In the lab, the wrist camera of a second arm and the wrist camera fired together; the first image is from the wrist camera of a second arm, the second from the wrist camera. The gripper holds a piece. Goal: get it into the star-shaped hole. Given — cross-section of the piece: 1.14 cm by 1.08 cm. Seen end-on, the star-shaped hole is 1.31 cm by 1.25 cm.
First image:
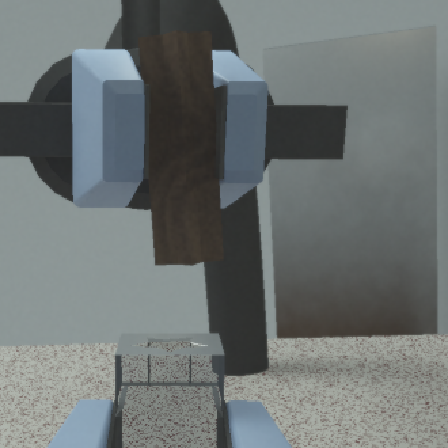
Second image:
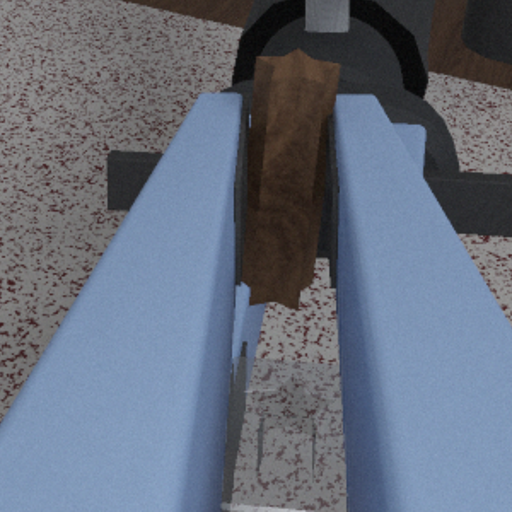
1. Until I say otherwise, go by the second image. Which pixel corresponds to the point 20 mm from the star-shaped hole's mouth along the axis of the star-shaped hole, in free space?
[292, 291]

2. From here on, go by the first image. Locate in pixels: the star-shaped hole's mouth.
[169, 343]

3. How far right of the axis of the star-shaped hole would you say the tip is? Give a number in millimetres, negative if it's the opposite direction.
3.1

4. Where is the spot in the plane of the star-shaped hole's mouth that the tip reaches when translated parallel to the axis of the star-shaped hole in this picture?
[187, 351]

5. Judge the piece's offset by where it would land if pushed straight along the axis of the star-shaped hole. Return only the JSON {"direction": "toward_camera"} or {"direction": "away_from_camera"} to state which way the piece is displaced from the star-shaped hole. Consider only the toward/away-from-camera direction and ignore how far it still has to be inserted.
{"direction": "toward_camera"}

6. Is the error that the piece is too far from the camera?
No

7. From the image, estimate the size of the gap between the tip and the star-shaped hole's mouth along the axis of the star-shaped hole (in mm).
15.4 mm

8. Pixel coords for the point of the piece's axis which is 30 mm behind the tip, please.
[176, 72]

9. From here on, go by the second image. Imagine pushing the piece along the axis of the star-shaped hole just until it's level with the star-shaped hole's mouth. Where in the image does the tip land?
[272, 372]

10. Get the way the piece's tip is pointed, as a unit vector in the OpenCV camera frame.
[-0.07, 0.92, 0.38]

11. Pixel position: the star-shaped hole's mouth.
[289, 405]

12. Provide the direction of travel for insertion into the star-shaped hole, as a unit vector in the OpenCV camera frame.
[0.00, 0.92, 0.38]

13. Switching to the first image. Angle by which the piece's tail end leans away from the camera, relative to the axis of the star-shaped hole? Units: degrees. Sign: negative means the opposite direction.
-1

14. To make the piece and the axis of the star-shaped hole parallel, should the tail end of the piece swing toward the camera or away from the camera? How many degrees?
Away, 1°

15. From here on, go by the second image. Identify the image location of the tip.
[273, 287]

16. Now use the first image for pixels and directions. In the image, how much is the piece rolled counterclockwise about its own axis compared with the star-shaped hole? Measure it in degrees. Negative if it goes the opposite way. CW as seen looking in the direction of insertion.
4

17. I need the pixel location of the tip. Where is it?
[188, 261]

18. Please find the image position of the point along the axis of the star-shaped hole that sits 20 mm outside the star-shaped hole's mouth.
[170, 230]

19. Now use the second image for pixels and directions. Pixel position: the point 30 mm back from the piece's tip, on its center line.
[294, 102]

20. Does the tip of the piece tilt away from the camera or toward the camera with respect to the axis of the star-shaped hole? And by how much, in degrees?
Toward, 1°
